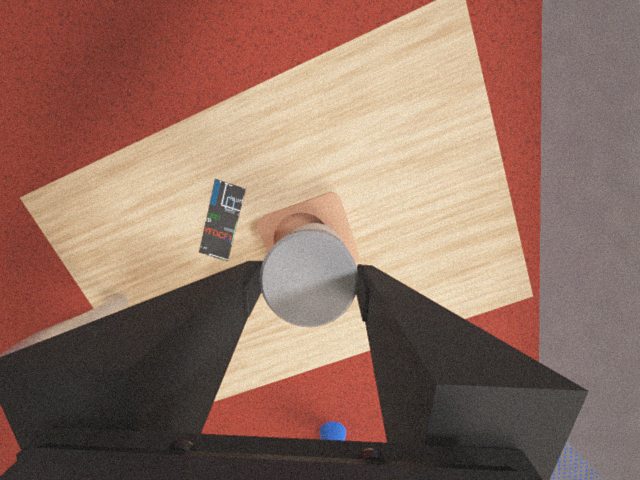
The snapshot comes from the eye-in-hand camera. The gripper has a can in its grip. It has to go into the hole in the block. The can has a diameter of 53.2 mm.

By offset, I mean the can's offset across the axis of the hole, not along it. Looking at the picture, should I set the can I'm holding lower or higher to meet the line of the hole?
higher
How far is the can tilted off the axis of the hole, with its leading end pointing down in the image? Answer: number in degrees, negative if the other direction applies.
7
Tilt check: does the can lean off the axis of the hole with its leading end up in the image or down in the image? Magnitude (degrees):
down, 7°
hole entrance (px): (301, 241)
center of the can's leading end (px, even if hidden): (314, 252)
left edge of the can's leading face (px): (287, 252)
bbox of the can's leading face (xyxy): [287, 225, 341, 279]
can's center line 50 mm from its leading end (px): (312, 264)
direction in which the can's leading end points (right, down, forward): [0.01, -0.12, 0.99]
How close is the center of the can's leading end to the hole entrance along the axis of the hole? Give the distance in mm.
Unclear from nearly end-on: about 14 to 39 mm. A side view would settle it.
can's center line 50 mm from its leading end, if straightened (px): (311, 272)
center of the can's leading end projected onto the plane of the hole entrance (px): (315, 247)
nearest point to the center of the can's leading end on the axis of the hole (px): (300, 245)
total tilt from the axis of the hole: 7°
